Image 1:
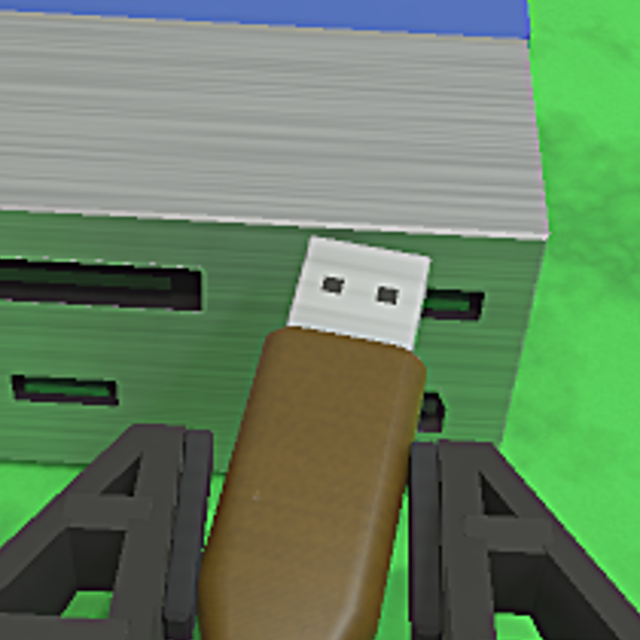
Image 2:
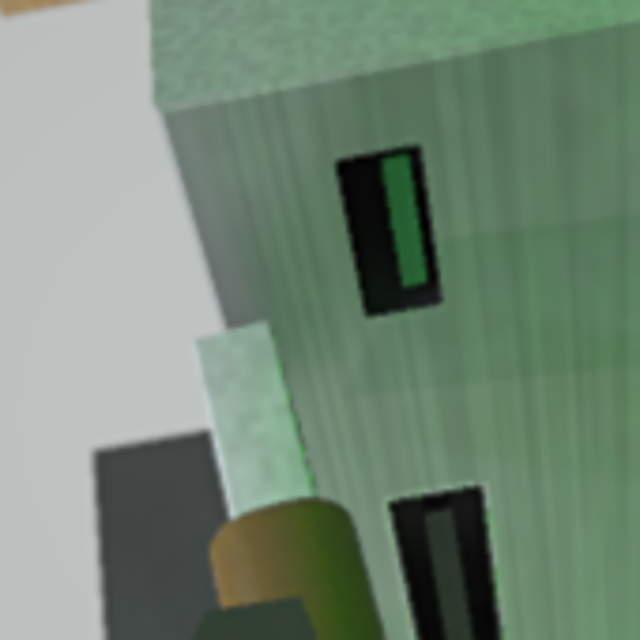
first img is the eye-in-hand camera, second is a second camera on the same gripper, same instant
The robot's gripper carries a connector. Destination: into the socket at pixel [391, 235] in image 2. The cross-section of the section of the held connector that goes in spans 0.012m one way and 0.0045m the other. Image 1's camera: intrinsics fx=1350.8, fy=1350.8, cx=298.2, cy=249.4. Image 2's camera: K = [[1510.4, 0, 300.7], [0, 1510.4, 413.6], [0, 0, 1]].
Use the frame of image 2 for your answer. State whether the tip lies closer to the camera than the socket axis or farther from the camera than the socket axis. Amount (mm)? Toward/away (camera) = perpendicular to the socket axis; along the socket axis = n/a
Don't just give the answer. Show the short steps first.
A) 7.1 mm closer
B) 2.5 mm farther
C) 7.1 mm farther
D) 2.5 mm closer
Image 2: tip at [249, 385], socket at [391, 235]
Image 1: tip at [369, 259], socket at [424, 303]
Let g be the gap along the axis, d the offset away from image 2's camera, and s the offset to the right in image 2
s ≈ -9.2 mm
In image 2 it looks 6.8 mm out along the axis: 0.68 g + 0.73 d + 0.06 s = 6.8
In image 1 it looks -5.3 mm across the axis (right is positive): -0.98 d - 0.18 s = -5.3
Solving: g = 3.2 mm, d = 7.1 mm
Answer: C
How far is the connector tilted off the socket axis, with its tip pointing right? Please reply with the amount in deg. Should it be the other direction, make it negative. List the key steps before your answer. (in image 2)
Tip at [249, 385]
10 mm back along its center line: [285, 533]
If it were straight, that would be at [261, 521]
The difference has a component of 21.2 px right
At about 18.47 px/mm, that's 21.2 / 18.47 = 1.1 mm
Its tail end leans asin(1.1 / 10) = 6° that way, so its tip points left
Answer: -6
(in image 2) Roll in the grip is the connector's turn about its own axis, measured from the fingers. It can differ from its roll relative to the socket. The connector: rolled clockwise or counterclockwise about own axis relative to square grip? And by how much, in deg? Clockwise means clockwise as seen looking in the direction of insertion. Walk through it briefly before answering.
Across its tip, its midline runs from [211, 395] to [286, 374]
Square in the fingers, that would run from [211, 395] to [286, 374]
So it's rolled about 0°
Answer: 0 degrees
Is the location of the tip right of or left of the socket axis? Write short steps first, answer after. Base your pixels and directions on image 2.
Tip at [249, 385], socket at [391, 235]
Gap along the axis ≈ 3.3 mm
Pushed straight in, it lands at [245, 344]
Its miss has a component of 159.2 px left
Scale that way ≈ 17.34 px/mm
Offset = 159.2 / 17.34 = 9.2 mm
Answer: left
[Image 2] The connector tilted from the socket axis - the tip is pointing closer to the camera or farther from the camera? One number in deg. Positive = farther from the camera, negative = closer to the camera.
-9
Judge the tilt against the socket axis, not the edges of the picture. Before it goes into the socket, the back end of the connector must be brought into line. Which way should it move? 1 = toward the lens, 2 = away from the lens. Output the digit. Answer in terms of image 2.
1
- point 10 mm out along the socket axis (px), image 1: [426, 376]
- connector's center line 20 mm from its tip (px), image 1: [328, 428]
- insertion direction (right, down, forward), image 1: [0.05, -0.71, 0.70]
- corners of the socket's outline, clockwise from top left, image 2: [332, 159], [421, 142], [444, 304], [364, 319]
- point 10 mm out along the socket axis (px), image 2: [416, 365]
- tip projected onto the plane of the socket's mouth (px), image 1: [370, 235]
